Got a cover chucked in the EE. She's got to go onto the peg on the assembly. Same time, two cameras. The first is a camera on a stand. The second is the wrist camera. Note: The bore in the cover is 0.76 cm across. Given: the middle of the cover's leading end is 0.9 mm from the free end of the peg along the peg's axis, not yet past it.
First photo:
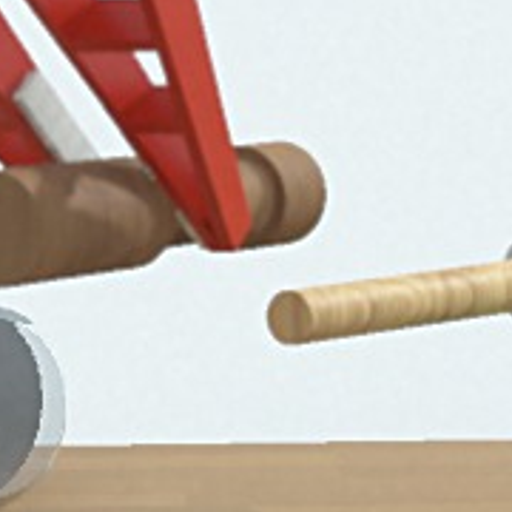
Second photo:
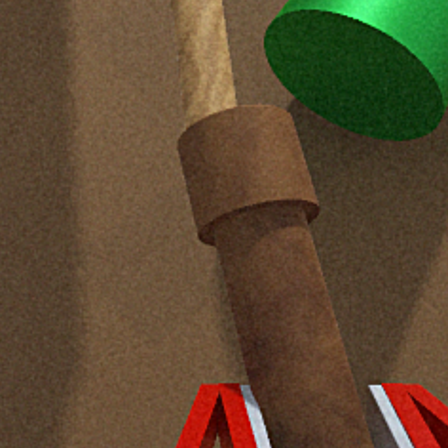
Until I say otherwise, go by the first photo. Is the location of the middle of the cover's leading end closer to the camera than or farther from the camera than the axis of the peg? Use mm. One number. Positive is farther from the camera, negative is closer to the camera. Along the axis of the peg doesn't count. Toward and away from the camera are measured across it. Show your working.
The first photo: leading end at (281, 192), peg at (289, 318)
The second photo: leading end at (234, 131), peg at (218, 180)
Let g be the gap along the axis, d the offset away from the first photo's camera, and s the offset downward in the first photo
s ≈ -15.5 mm
In the first photo it looks -1.2 mm out along the axis: 0.58 g + 0.81 d + 0.02 s = -1.2
In the second photo it looks -5.1 mm out along the axis: 0.92 g - 0.02 d + 0.38 s = -5.1
Solving: g = 0.8 mm, d = -1.7 mm
=> -1.7

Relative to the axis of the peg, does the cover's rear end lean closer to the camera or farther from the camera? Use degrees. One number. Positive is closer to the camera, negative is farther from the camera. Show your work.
Leading end at (281, 192)
50 mm back along its center line: (71, 219)
If it were straight, that would be at (30, 219)
The difference has a component of 38.9 px closer to the camera
At about 6.83 px/mm, that's 38.9 / 6.83 = 5.7 mm
Its rear end leans asin(5.7 / 50) = 7° that way, so its leading end points farther from the camera
=> +7

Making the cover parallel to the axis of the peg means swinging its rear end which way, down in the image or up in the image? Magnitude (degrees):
up, 1°

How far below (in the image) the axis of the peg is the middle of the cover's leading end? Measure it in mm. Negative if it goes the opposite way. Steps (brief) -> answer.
Leading end at (281, 192), peg at (289, 318)
Gap along the axis ≈ 0.9 mm
Pushed straight on, it lands at (285, 192)
Its miss has a component of 125.1 px up in the image
Scale that way ≈ 8.05 px/mm
Offset = 125.1 / 8.05 = 15.5 mm
=> -15.5
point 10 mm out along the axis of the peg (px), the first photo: (242, 324)
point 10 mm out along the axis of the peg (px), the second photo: (228, 258)
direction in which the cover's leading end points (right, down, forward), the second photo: [-0.16, -0.86, 0.49]
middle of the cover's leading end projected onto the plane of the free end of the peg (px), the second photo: (233, 124)
